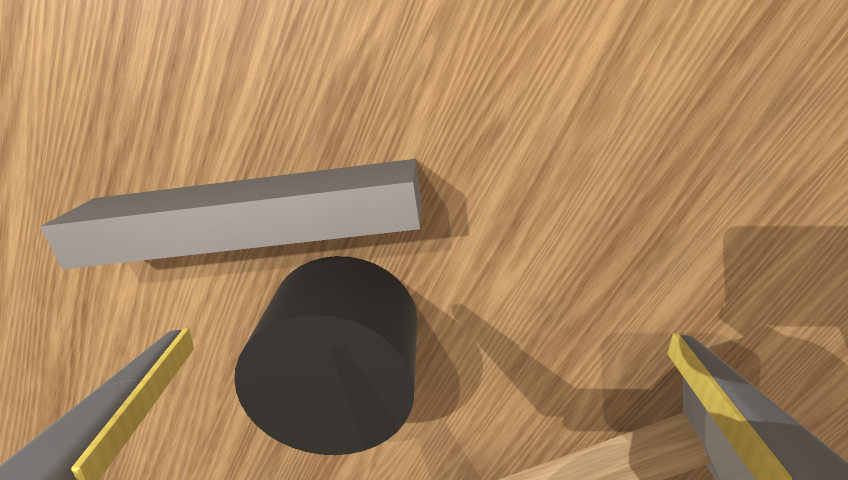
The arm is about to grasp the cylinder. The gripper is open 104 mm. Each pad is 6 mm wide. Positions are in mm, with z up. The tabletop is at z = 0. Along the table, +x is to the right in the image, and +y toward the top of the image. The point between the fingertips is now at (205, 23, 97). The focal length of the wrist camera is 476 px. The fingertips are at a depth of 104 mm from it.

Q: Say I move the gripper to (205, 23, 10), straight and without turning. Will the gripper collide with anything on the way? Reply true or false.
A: true

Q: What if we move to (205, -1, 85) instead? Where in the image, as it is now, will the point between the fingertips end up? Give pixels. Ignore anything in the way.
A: (429, 387)

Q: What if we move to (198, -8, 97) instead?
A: (398, 443)

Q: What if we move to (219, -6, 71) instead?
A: (477, 369)

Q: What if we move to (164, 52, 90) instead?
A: (231, 203)

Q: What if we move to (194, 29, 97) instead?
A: (378, 316)

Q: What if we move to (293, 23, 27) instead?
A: (681, 219)

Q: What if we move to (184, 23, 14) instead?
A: (373, 205)

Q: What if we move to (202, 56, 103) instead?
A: (413, 209)
